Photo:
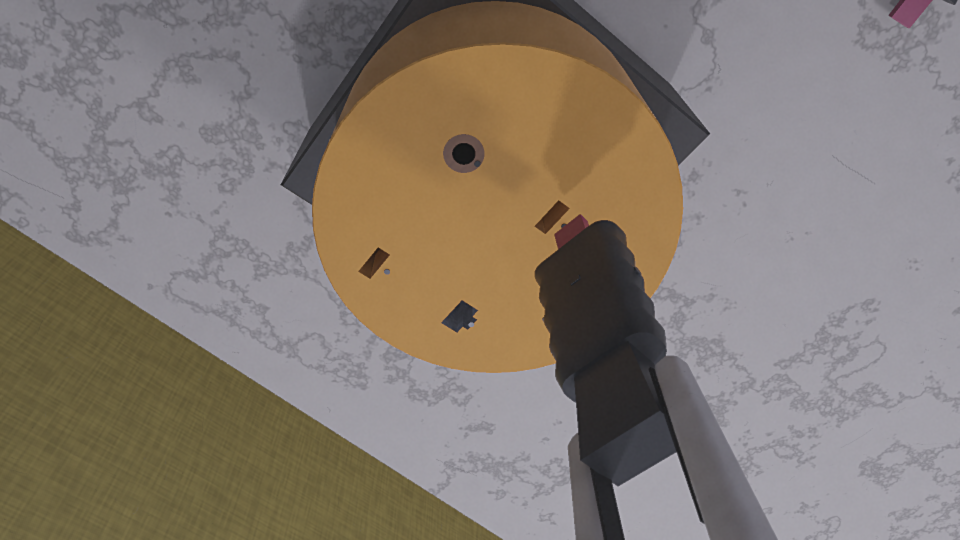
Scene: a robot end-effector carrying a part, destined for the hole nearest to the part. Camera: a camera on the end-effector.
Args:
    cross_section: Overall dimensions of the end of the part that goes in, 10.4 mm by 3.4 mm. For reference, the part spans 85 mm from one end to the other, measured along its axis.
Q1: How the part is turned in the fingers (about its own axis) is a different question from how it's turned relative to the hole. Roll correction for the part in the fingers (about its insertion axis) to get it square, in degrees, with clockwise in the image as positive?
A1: -8.0°
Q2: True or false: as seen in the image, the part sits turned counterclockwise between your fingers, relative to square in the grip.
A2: False
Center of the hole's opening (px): [551, 217]
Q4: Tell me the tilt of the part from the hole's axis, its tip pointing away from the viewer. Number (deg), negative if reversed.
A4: -5.4
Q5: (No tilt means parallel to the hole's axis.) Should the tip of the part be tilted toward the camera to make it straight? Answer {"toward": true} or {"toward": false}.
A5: {"toward": false}
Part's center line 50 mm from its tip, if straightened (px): [596, 323]
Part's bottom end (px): [570, 226]
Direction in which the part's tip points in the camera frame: [-0.06, -0.59, 0.80]
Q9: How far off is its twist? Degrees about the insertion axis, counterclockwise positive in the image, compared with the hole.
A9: -8.1
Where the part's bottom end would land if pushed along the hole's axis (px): [565, 209]
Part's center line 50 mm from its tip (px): [603, 336]
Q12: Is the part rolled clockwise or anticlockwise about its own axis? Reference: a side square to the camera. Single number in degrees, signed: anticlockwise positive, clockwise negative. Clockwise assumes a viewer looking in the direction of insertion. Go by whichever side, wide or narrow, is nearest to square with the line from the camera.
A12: 25.4
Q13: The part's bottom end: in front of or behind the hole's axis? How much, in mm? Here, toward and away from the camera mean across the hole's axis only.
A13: In front, 1 mm
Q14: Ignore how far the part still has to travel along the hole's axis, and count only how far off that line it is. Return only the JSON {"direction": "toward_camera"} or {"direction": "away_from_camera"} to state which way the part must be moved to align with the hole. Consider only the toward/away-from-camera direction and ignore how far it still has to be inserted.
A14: {"direction": "away_from_camera"}
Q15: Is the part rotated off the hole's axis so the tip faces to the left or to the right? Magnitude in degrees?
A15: Left, 1.2 deg
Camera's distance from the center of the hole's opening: 23.1 cm
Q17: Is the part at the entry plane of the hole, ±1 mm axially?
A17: No
